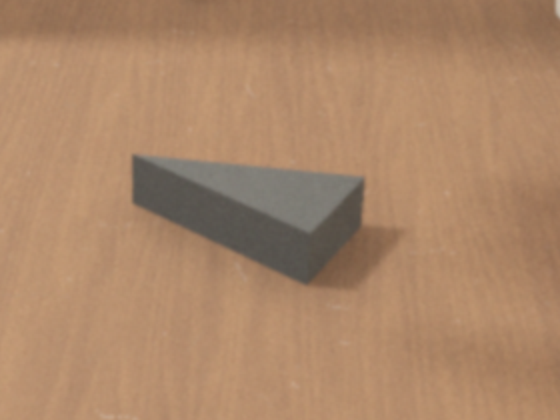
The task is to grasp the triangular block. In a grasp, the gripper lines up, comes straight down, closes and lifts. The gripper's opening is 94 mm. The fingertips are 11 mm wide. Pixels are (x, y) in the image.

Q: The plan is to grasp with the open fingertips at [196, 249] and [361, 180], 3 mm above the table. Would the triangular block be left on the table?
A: No
